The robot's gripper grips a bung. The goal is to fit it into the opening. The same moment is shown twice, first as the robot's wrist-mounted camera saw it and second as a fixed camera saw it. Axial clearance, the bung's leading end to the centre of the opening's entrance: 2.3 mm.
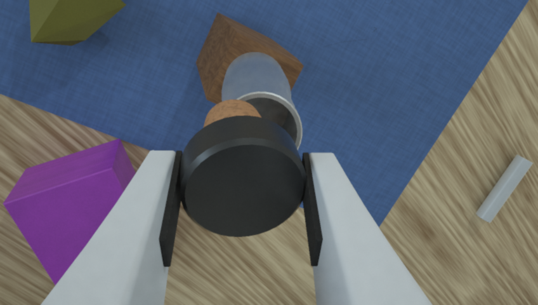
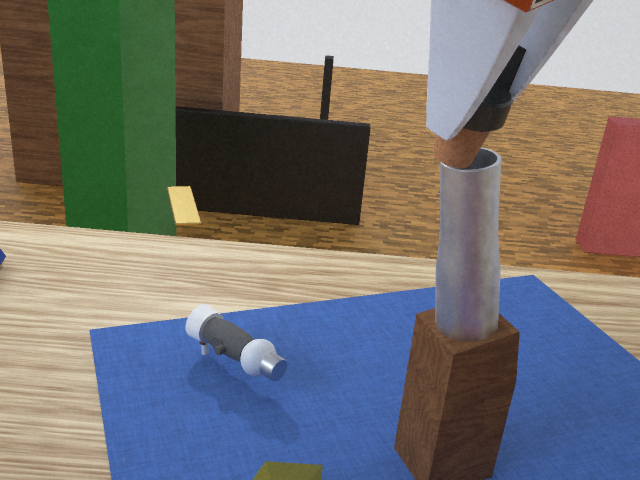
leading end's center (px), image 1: (232, 124)
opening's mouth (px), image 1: (260, 133)
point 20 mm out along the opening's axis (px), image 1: (263, 157)
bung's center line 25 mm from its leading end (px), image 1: (243, 182)
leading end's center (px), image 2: (452, 157)
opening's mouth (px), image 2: (470, 158)
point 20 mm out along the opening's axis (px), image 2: (471, 108)
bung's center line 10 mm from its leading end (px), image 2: (460, 134)
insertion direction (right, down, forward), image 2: [0.08, 0.86, 0.50]
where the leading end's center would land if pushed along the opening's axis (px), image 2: (452, 163)
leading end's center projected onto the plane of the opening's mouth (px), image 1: (233, 121)

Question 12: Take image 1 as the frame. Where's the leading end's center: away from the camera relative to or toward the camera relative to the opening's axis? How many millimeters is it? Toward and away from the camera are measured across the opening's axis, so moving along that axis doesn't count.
toward, 3.4 mm

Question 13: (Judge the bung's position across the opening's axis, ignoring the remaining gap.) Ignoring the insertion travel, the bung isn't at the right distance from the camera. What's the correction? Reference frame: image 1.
Move it farther from the camera.

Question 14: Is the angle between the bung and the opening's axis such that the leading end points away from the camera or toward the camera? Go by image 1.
toward

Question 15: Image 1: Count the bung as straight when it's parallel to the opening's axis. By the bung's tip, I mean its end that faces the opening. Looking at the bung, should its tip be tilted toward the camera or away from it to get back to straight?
away

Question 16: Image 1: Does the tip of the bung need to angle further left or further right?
Further right

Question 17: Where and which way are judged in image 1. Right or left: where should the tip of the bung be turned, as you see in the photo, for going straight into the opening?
right
